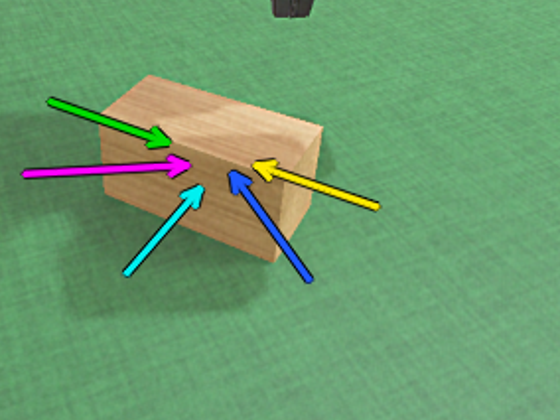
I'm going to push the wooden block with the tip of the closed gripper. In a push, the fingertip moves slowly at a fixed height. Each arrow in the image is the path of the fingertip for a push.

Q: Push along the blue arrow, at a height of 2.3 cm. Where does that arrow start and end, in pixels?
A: From (309, 279) to (232, 174)

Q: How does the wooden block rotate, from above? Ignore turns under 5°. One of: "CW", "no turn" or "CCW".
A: CCW
